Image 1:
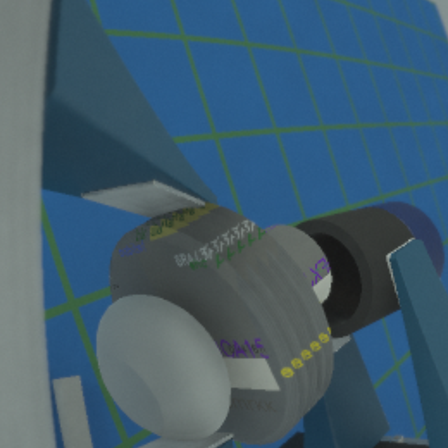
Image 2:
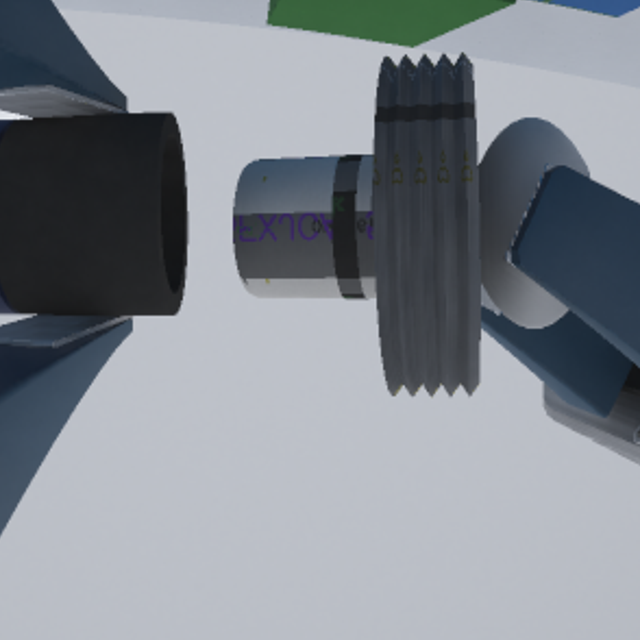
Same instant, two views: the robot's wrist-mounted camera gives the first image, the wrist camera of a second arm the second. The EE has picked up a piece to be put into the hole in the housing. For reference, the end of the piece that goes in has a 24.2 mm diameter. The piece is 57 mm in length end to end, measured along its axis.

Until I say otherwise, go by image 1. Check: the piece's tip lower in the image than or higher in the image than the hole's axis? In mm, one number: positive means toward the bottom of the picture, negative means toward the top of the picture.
-6.0
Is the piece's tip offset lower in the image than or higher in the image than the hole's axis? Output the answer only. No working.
Higher
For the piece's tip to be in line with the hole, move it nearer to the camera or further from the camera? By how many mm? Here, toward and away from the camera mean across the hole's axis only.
Further, 4.0 mm
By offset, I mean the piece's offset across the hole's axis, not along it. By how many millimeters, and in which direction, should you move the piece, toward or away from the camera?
4.0 mm away from the camera
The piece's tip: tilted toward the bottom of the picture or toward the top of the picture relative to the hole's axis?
Up
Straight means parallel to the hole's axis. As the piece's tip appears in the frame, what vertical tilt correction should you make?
Tip tilted down
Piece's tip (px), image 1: [293, 265]
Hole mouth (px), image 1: [321, 280]
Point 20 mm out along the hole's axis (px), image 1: [272, 298]
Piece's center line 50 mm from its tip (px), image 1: [153, 375]
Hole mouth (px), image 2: [174, 213]
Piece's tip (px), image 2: [253, 228]
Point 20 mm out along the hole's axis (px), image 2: [294, 210]
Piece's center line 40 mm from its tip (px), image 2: [486, 223]
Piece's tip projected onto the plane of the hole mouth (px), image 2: [180, 230]
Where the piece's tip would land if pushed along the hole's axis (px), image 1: [324, 255]
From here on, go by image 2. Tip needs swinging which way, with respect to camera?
Toward the camera.
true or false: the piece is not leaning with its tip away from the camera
false
